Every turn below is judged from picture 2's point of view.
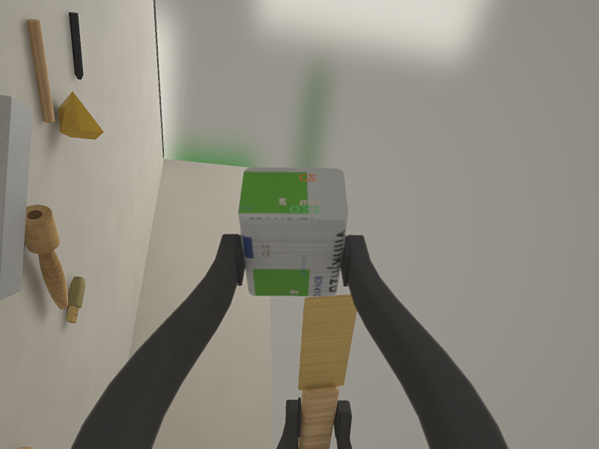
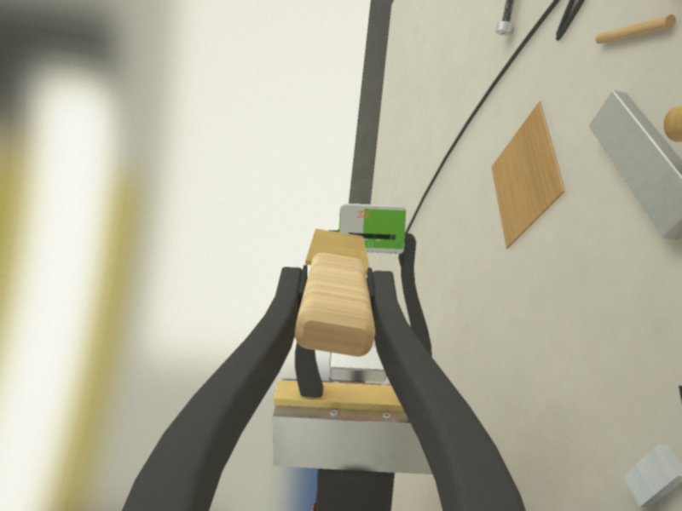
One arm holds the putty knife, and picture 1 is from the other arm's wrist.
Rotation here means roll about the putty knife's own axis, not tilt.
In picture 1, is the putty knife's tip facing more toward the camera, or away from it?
toward

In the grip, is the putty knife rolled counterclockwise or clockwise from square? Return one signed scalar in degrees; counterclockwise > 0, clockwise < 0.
-8

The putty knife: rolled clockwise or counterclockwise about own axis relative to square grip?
clockwise

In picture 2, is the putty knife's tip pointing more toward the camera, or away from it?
away
